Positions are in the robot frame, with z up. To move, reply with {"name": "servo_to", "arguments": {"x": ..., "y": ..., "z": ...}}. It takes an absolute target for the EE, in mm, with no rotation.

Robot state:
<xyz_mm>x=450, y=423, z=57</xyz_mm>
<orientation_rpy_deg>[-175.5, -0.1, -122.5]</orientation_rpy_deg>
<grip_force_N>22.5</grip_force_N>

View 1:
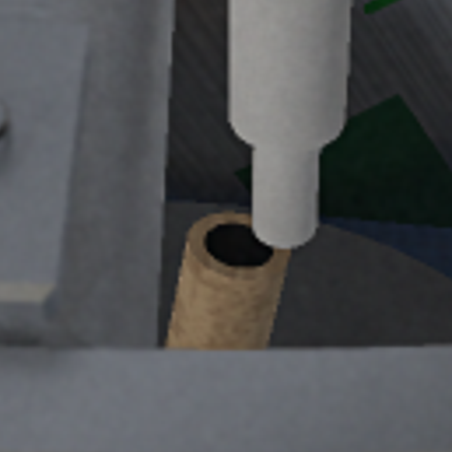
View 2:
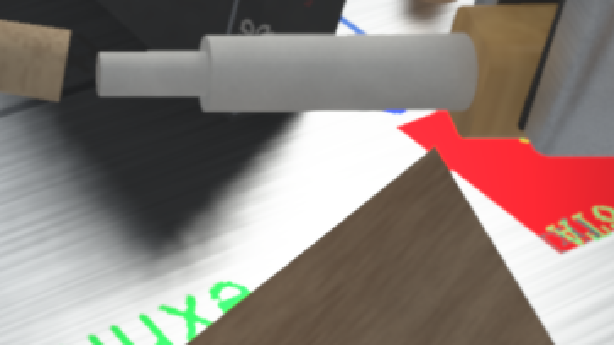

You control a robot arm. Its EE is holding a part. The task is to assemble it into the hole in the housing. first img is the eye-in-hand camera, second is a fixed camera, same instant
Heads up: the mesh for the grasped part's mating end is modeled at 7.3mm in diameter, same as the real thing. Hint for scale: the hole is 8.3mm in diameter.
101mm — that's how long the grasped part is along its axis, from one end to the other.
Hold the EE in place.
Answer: {"name": "servo_to", "arguments": {"x": 450, "y": 423, "z": 57}}
